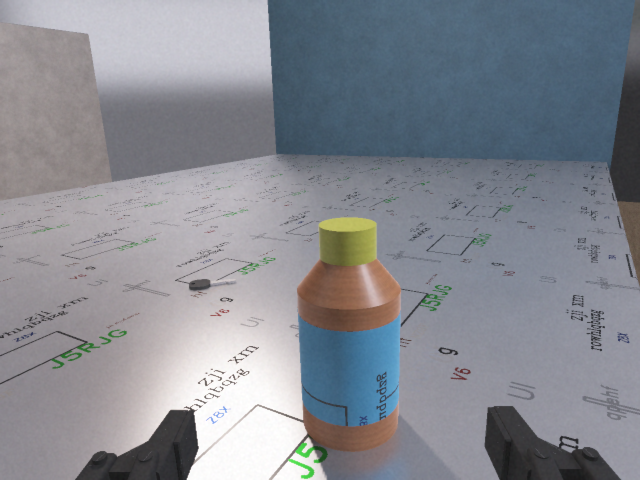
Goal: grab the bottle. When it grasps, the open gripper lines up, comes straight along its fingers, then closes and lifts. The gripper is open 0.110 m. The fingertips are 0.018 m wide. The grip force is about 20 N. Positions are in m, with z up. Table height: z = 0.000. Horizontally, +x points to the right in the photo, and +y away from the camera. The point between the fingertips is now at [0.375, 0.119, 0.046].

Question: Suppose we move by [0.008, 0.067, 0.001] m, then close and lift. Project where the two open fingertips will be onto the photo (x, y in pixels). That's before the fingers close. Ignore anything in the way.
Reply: [244, 341] and [455, 338]

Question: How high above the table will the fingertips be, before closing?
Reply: 0.047 m

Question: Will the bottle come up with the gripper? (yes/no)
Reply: yes

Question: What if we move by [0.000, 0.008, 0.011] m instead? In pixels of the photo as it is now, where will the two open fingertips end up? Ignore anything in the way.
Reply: [198, 392] and [480, 388]

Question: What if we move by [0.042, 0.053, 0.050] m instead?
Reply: [304, 258] and [543, 253]

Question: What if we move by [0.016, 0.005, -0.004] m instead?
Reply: [241, 426] and [520, 424]

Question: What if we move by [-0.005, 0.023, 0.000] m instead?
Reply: [199, 393] and [454, 390]

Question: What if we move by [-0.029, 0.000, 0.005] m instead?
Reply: [121, 420] and [409, 417]

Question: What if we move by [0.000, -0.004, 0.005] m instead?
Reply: [192, 426] and [490, 423]
